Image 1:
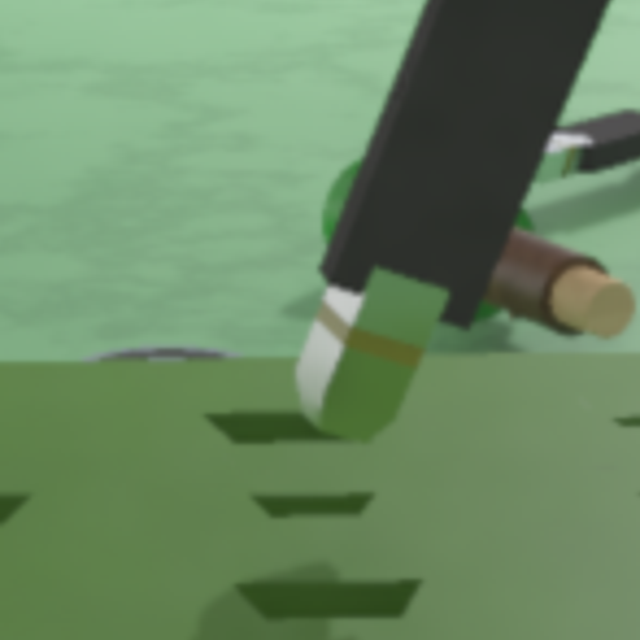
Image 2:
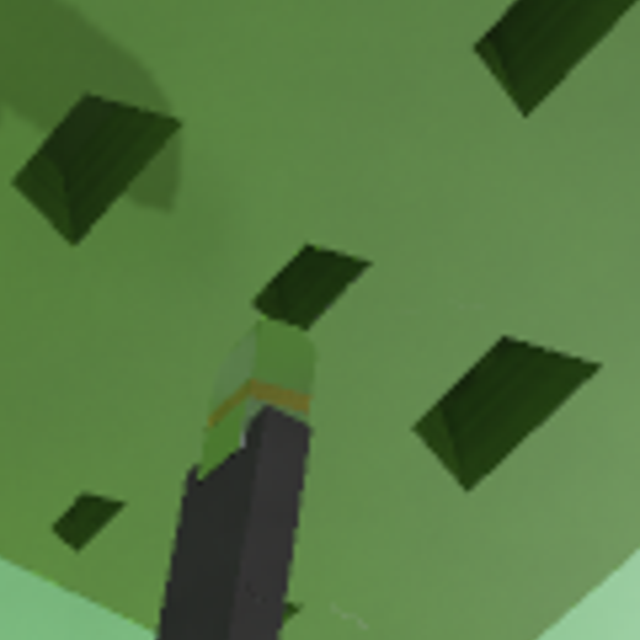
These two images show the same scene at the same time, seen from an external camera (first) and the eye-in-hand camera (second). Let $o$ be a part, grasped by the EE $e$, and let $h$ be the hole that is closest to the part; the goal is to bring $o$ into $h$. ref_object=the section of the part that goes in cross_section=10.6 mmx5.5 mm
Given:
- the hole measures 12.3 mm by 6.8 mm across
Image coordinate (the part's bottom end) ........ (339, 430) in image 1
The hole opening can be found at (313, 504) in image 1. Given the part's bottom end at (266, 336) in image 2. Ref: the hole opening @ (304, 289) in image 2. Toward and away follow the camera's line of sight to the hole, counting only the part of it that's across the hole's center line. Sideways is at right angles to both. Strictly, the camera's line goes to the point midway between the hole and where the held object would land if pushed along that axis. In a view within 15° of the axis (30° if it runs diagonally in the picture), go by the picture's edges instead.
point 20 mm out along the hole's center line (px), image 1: (316, 298)
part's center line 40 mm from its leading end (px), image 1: (513, 12)
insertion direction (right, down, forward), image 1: [0.02, 0.90, 0.44]
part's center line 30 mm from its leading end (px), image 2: (221, 608)
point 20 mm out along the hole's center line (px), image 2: (341, 422)
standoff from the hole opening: 9 mm
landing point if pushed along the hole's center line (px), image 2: (252, 279)
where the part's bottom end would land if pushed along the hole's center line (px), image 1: (337, 521)
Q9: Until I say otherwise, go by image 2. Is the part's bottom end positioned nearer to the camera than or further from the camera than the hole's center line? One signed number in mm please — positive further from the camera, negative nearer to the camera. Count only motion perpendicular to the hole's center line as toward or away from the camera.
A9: -3
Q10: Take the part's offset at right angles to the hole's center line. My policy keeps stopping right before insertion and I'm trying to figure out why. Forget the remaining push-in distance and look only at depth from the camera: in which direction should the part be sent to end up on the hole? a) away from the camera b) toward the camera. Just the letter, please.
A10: a
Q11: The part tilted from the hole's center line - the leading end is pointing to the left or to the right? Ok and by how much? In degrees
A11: right, 18°
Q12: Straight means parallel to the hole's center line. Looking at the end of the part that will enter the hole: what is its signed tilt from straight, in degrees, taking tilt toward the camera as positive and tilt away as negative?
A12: 10°
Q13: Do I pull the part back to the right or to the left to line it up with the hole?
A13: right
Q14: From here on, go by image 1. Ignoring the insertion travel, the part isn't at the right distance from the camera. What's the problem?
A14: It's too close to the camera.
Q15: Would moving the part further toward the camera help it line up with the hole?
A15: No
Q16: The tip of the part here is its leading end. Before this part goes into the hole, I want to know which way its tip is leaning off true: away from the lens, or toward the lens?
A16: Away from the lens
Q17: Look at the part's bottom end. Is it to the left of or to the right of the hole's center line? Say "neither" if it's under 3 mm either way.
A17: neither
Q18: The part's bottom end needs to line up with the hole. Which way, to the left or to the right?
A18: left
